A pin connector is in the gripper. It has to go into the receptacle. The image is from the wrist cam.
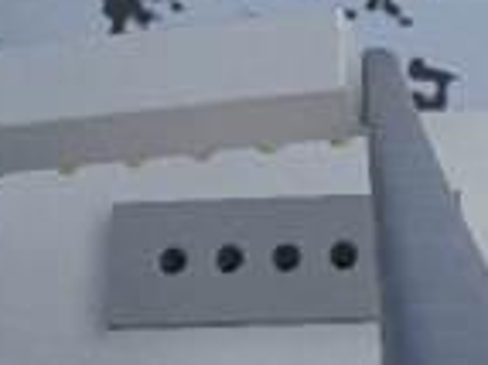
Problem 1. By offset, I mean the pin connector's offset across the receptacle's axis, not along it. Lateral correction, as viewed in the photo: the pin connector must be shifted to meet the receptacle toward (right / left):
Right

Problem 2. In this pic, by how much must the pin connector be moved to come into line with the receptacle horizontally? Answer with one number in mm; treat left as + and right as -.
-5.7 mm

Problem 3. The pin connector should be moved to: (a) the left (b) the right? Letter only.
b

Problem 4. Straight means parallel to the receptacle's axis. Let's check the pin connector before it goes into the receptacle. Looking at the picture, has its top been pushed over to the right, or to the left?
Left

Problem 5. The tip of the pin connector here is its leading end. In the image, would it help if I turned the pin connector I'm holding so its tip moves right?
No

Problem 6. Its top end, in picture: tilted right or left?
left
